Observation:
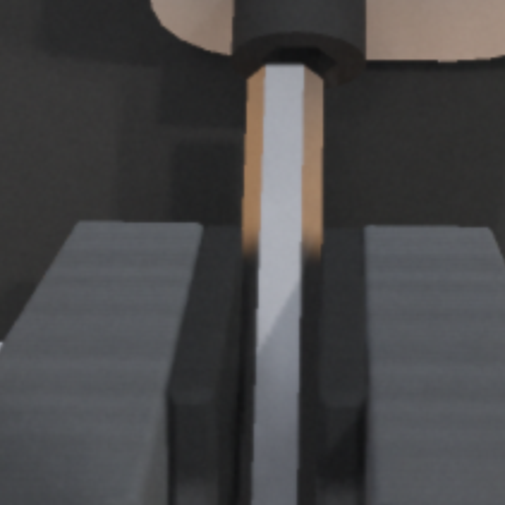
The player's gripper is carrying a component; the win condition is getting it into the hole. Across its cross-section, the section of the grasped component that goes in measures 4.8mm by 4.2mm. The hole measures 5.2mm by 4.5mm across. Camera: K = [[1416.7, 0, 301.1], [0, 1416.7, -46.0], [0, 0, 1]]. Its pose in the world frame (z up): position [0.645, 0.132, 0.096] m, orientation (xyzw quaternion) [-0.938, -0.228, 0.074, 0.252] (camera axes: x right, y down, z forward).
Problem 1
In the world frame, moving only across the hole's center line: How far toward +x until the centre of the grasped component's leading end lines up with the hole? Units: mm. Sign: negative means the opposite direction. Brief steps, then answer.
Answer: Move to the right ≈ 0.8 mm, along [0.89, 0.45, -0.04]
Move away from the viewer ≈ 0.9 mm, along [-0.04, -0.02, -1.00]
x: 0.8 × 0.89 + 0.9 × -0.04 = 0.7 mm
So: +0.7

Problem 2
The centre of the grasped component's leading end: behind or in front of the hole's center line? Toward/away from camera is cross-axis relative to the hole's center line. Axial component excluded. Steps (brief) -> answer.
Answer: Tip at [285, 75], hole at [298, 62]
Gap along the axis ≈ 1.4 mm
Pushed straight in, it lands at [286, 56]
Its miss has a component of 6.0 px toward the viewer
Scale that way ≈ 6.76 px/mm
Offset = 6.0 / 6.76 = 0.9 mm
So: In front

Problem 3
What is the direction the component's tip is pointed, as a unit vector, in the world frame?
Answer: [-0.45, 0.89, -0.01]

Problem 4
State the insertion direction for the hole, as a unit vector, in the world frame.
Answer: [-0.45, 0.89, 0.00]

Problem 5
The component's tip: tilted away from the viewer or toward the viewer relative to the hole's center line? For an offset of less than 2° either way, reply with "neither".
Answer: neither

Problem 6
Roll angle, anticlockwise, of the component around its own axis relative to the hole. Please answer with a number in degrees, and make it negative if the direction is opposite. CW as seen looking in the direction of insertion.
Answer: 0

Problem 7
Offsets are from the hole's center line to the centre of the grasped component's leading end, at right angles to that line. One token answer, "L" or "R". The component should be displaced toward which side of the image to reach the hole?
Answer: R

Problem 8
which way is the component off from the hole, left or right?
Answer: left

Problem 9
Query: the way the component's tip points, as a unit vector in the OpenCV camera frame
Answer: [0.01, -0.86, 0.51]

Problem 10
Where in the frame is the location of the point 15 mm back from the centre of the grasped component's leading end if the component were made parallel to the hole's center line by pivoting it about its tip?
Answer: [279, 305]

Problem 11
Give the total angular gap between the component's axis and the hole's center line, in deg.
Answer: 0
